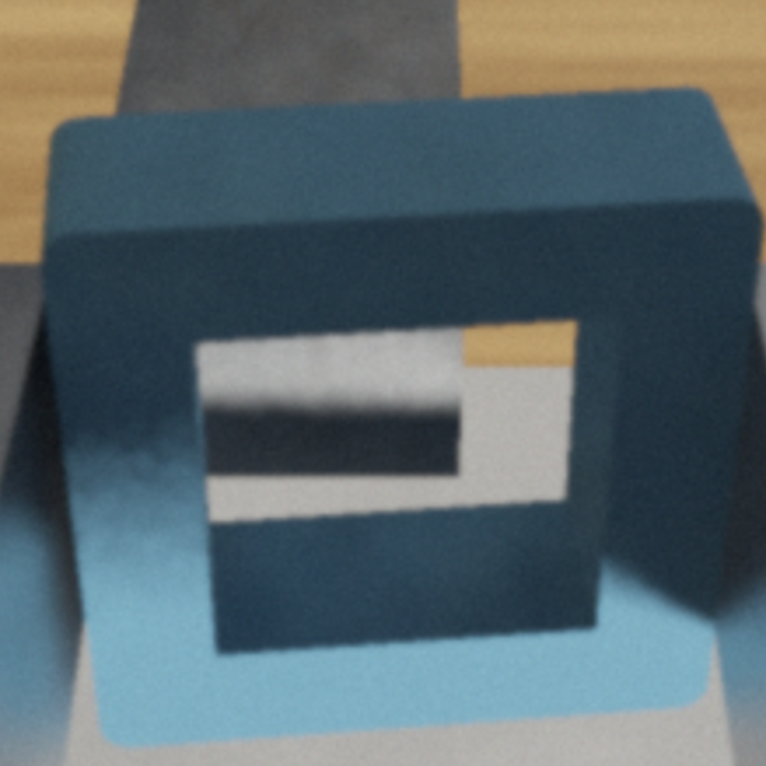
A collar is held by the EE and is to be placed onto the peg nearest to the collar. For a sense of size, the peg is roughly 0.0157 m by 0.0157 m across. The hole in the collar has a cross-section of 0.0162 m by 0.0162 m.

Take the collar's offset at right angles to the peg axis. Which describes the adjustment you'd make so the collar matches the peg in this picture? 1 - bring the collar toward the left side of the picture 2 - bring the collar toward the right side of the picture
1

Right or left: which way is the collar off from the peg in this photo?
It's off to the right.

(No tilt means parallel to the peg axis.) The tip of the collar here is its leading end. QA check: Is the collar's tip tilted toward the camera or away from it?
The tip is tilted 3.3° away from the camera.

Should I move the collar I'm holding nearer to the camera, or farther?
I should move it farther.

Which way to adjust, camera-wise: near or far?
Far.

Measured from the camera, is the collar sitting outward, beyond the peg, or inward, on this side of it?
Inward

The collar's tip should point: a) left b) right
b
